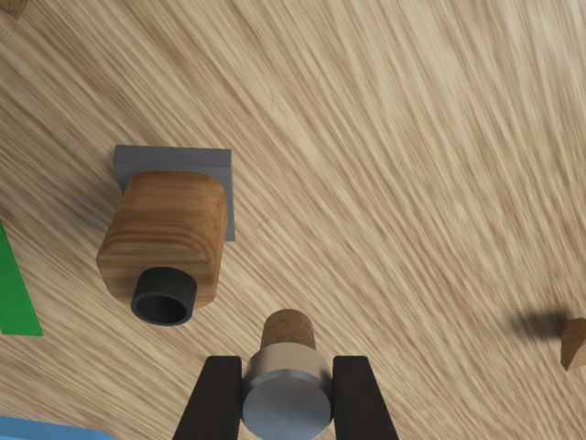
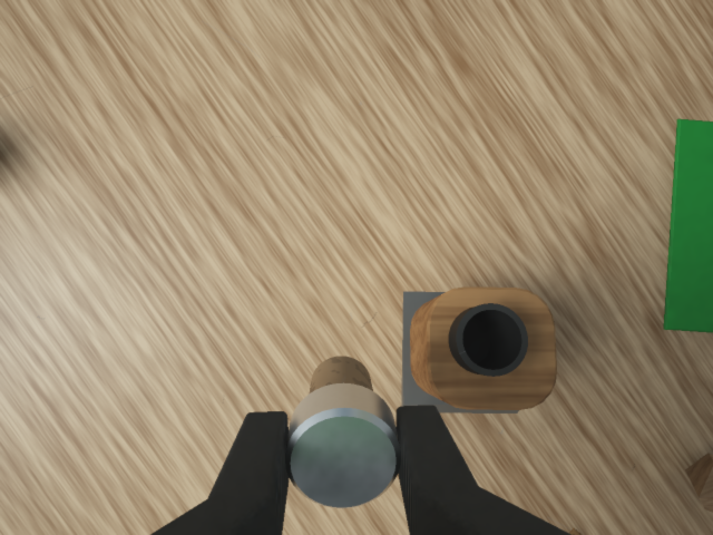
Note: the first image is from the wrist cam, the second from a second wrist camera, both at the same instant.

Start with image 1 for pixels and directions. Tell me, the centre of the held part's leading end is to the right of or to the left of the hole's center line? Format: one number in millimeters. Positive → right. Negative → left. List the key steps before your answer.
Tip at (288, 330), hole at (161, 310)
Gap along the axis ≈ 12.0 mm
Pushed straight in, it lands at (288, 293)
Its miss has a component of 123.3 px right
Scale that way ≈ 3.45 px/mm
Offset = 123.3 / 3.45 = 35.7 mm
Answer: 35.7
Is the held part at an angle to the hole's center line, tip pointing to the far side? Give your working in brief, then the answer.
If it were straight, the held part would be seen about 59° from end-on
It's seen about 35° from end-on
Its back end leans 59 - 35 = 24° to the near side, so its tip points to the far side
Answer: Yes
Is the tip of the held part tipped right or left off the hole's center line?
Right
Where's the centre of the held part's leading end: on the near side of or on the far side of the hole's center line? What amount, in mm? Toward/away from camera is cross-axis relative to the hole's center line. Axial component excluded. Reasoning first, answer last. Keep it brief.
Image 1: tip at (288, 330), hole at (161, 310)
Image 2: tip at (341, 383), hole at (492, 339)
Let g be the gap along the axis, d the offset away from image 1's camera, and s the offset to the right in image 1
s ≈ 35.7 mm
In image 1 it looks -0.9 mm out along the axis: 0.85 g + 0.52 d - 0.08 s = -0.9
In image 2 it looks 7.6 mm across the axis (down is positive): -0.98 d - 0.22 s = 7.6
Solving: g = 11.9 mm, d = -15.8 mm
Answer: Near side, 15.8 mm
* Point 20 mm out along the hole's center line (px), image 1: (145, 374)
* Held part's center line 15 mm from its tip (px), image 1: (287, 368)
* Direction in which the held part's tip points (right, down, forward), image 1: [0.00, -0.35, 0.94]
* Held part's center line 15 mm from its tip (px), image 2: (342, 420)
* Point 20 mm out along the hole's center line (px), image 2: (519, 337)
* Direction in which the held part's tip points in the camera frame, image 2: [-0.04, -0.26, 0.96]
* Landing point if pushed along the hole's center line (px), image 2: (341, 380)
